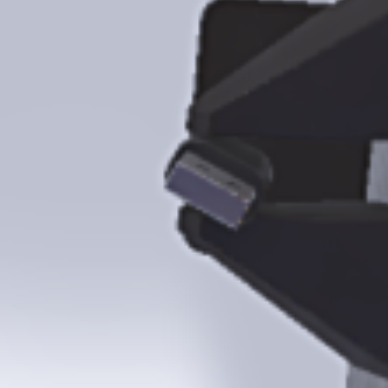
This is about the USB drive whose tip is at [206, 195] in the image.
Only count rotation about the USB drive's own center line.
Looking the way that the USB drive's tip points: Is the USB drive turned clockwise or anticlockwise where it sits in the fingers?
Anticlockwise

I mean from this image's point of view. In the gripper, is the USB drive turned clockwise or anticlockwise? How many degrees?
23.7 degrees clockwise

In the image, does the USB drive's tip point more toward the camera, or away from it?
Toward

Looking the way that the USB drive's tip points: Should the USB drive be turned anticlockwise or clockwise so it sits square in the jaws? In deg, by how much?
23.7 degrees clockwise

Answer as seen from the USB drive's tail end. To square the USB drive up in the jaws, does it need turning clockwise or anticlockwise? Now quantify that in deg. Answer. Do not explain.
23.7 degrees clockwise
